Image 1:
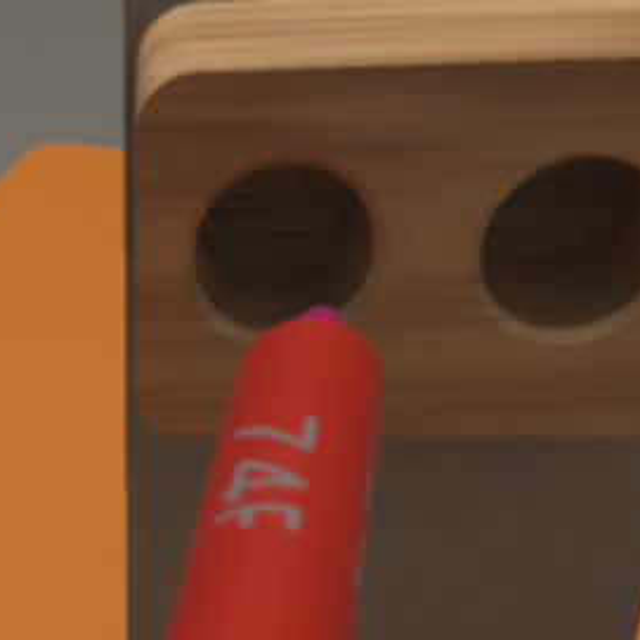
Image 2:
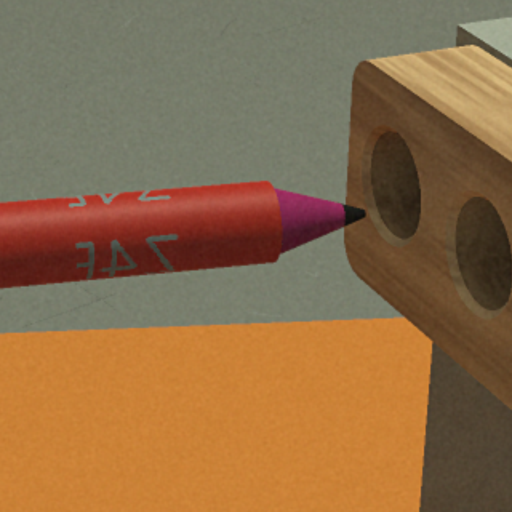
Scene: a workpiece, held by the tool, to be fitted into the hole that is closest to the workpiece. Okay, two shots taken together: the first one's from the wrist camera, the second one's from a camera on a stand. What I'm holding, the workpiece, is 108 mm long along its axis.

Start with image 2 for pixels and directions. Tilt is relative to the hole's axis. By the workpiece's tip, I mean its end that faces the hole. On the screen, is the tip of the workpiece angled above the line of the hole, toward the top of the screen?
No

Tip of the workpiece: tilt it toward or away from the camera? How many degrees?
Away, 8°

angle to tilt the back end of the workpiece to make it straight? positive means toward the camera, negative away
+8°

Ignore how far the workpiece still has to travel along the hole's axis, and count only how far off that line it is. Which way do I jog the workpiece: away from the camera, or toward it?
away

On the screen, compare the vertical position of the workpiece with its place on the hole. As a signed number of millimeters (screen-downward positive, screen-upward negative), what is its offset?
+4 mm
